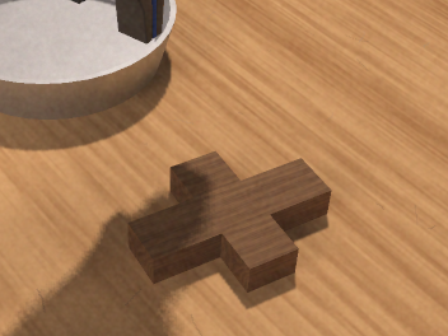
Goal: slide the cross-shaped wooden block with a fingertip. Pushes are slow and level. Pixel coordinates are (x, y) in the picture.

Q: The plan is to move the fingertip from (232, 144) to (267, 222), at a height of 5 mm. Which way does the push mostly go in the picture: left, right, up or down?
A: down

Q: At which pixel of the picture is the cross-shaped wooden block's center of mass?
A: (230, 218)

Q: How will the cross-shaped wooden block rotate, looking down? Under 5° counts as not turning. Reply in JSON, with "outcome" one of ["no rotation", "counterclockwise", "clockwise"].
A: {"outcome": "clockwise"}
